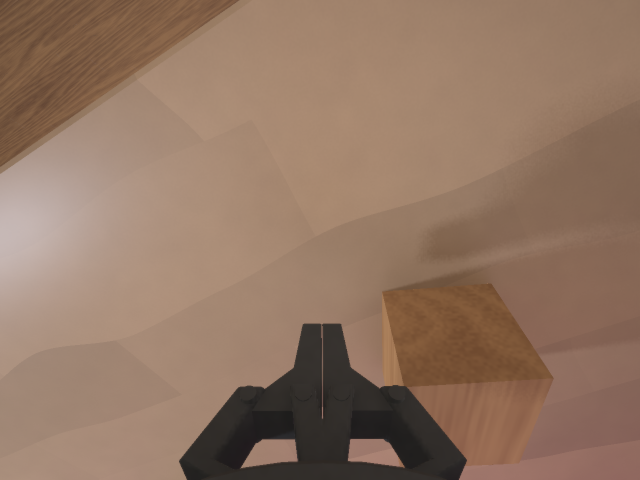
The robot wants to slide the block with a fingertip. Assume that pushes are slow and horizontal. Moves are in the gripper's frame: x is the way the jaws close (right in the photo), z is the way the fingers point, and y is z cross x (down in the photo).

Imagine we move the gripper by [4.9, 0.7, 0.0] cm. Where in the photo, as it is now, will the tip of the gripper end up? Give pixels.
[456, 349]

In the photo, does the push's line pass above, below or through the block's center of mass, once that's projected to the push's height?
Above it

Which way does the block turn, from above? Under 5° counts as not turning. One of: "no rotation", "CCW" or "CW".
CW
